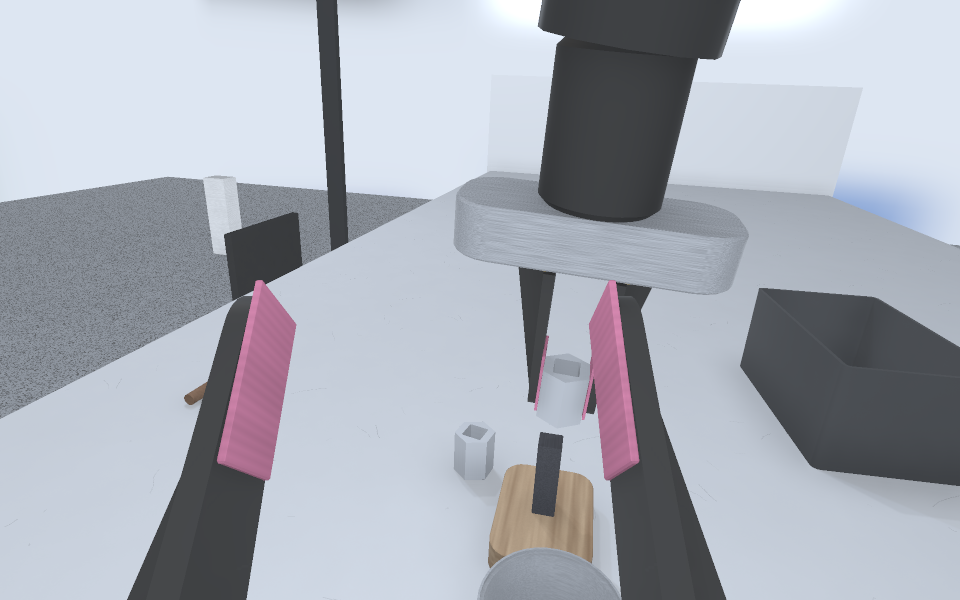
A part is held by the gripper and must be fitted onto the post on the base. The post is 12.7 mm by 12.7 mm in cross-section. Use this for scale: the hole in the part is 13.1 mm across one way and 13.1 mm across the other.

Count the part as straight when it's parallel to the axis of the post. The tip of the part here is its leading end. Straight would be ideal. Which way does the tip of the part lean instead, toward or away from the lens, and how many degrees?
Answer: Away from the lens, 7°
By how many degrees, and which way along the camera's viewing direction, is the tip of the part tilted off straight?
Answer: 7° away from the camera
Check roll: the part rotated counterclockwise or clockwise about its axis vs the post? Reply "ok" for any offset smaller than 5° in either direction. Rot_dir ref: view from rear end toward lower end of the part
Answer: ok
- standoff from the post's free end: 16.2 mm
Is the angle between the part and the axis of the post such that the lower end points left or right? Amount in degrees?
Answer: left, 3°
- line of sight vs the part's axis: 51°
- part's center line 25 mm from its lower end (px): (565, 374)
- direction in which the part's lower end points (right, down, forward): [-0.07, 0.88, 0.47]
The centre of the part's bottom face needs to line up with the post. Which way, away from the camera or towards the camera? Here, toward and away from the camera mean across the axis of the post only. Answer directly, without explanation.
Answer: towards
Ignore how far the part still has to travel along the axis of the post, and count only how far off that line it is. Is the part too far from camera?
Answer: Yes
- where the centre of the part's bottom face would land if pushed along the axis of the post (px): (555, 438)
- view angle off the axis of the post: 55°
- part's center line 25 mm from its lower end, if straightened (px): (563, 370)
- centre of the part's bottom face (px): (558, 412)
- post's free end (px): (550, 440)
